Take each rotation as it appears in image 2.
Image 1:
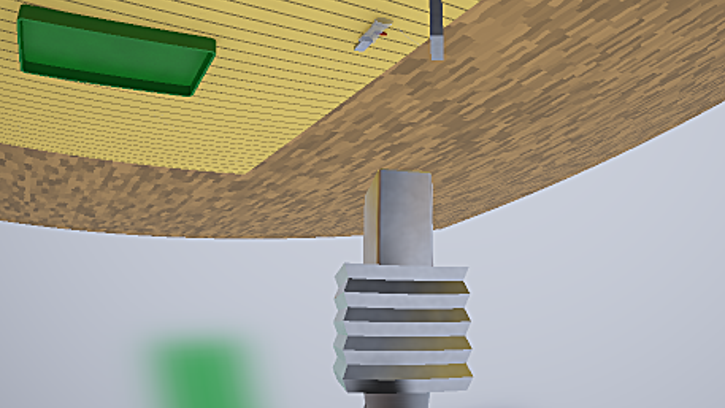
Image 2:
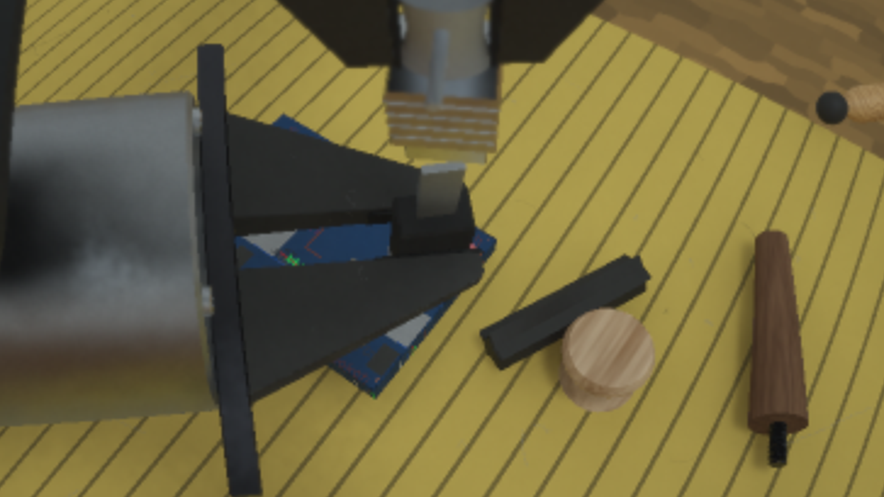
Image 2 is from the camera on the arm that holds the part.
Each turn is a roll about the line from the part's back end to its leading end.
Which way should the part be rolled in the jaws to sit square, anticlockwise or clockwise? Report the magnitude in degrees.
7° anticlockwise
